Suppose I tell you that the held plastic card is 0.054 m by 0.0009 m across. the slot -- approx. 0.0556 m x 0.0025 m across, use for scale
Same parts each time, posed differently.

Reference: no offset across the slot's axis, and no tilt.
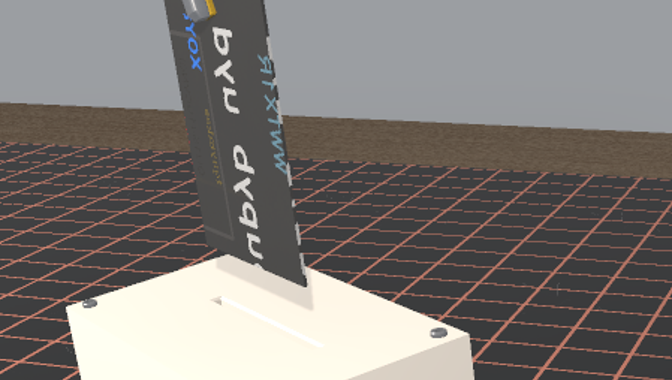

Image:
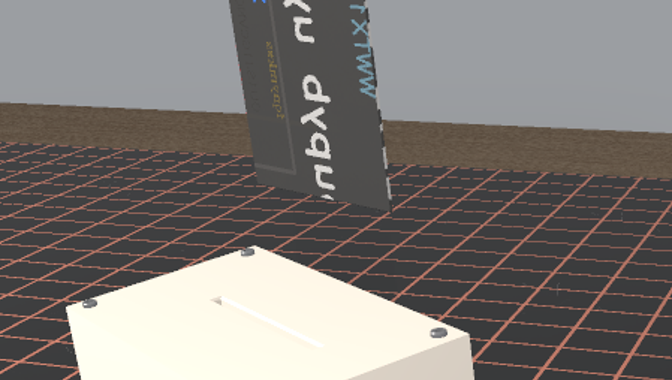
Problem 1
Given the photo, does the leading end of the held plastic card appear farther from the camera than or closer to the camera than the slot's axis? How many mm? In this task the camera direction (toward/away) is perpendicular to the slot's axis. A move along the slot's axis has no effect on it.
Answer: 6.3 mm farther

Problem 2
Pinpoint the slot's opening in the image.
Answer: (264, 321)

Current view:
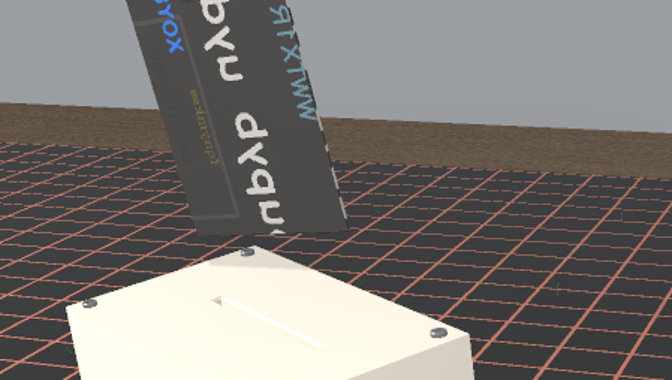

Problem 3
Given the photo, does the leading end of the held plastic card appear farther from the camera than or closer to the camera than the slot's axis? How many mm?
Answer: 2.0 mm farther

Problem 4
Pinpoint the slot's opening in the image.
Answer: (264, 321)

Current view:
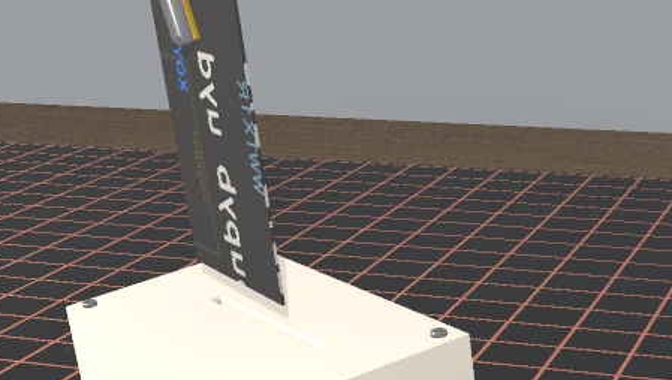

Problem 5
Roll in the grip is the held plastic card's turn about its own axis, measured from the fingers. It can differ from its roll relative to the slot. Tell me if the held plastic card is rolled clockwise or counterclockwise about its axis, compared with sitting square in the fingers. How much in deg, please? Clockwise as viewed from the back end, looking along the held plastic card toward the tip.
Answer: 0.0°

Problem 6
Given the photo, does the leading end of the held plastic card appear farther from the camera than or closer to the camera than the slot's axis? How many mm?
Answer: 9.8 mm farther

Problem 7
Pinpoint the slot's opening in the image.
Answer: (264, 321)

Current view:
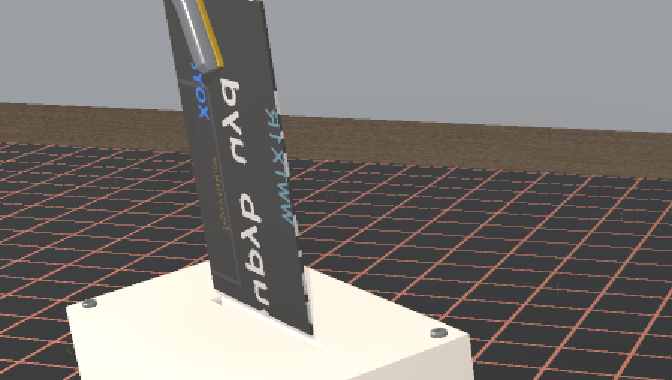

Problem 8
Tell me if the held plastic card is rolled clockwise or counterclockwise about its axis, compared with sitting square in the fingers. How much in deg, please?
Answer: 0.0°

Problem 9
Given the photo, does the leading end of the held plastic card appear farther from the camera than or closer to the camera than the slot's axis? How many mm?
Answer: 0.1 mm farther

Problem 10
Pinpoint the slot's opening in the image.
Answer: (264, 321)

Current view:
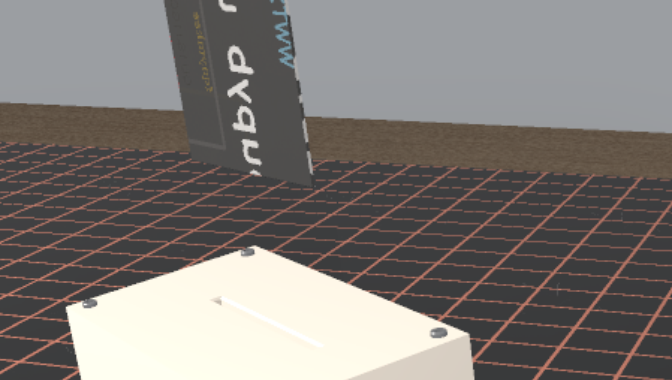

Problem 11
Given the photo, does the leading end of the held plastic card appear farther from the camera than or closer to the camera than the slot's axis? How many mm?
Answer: 2.7 mm closer

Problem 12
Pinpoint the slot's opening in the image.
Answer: (264, 321)

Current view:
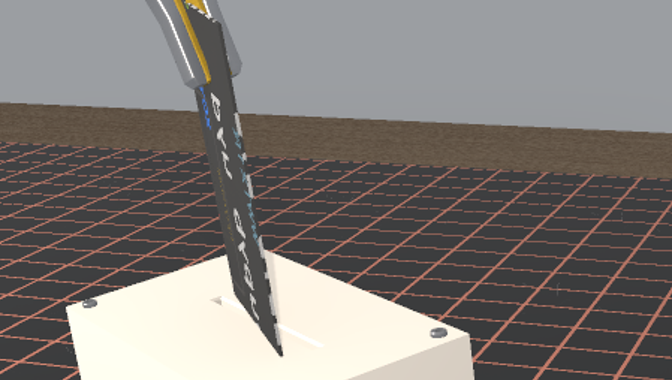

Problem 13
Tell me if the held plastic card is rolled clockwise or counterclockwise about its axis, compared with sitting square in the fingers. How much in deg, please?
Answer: 23.4° clockwise

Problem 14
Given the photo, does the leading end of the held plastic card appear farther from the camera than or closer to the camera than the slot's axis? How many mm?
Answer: 1.9 mm closer

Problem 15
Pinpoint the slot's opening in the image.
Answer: (264, 321)

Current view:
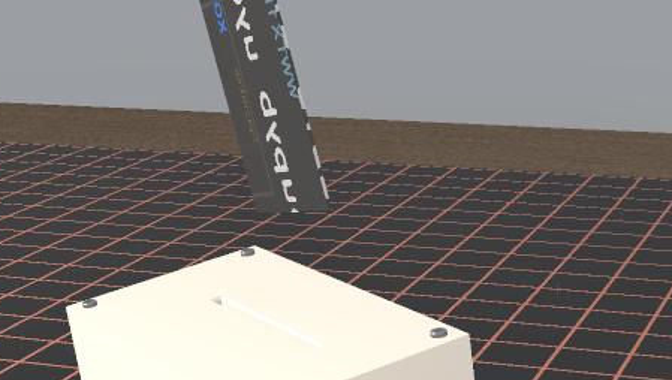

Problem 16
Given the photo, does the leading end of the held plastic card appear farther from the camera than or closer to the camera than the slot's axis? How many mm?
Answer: 15.3 mm farther

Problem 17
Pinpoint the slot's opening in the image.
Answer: (264, 321)
